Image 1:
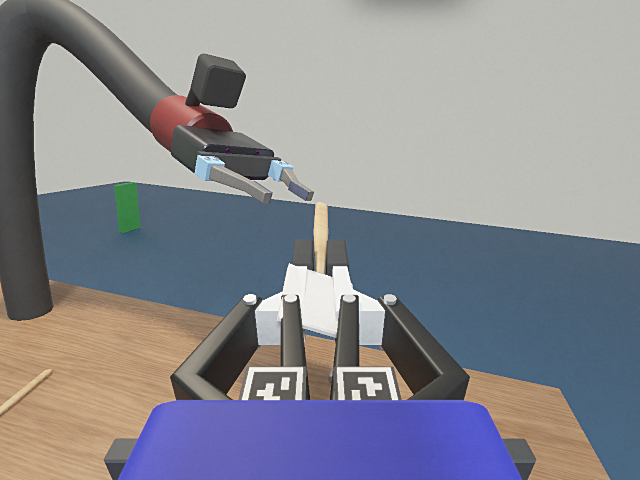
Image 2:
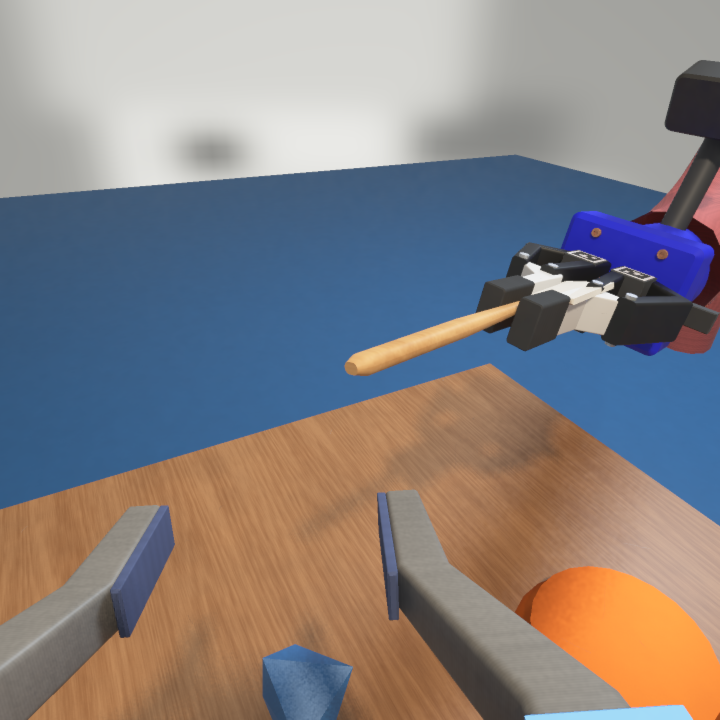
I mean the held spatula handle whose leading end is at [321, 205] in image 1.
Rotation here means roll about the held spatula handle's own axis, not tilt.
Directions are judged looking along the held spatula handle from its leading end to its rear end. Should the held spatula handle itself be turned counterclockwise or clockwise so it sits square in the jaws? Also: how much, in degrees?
19° clockwise

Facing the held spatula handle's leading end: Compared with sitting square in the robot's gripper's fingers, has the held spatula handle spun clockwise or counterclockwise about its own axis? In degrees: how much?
19° counterclockwise

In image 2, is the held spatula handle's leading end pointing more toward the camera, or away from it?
Toward

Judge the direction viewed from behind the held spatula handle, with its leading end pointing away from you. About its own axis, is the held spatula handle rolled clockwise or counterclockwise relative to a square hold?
Clockwise
